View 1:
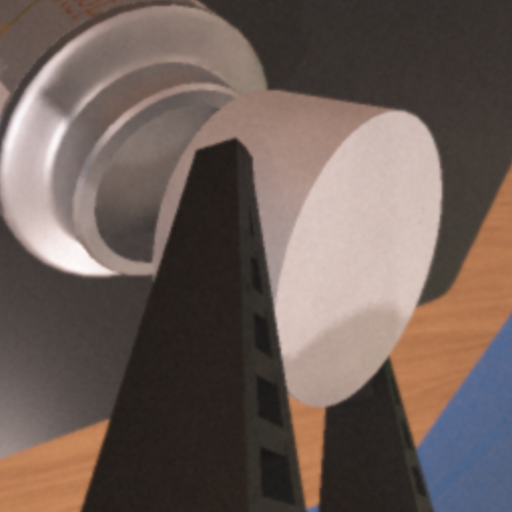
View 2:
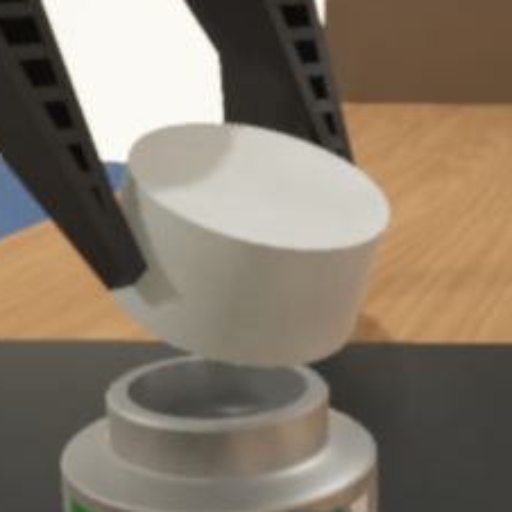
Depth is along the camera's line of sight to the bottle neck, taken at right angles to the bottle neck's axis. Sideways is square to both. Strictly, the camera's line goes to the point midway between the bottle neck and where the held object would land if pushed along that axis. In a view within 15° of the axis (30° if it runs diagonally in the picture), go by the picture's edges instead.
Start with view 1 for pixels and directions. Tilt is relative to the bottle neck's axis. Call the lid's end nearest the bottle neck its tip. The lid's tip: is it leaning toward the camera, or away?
away
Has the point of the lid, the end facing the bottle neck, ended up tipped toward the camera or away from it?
Away from it
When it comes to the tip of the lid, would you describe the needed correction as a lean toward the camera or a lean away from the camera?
Toward
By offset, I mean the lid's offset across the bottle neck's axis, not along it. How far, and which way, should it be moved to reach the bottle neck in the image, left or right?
4.9 mm left
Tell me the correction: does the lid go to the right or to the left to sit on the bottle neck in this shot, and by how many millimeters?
To the left, 4.9 millimeters
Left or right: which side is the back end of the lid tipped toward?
Right
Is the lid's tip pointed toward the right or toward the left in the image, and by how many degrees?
Toward the left, 21.0°
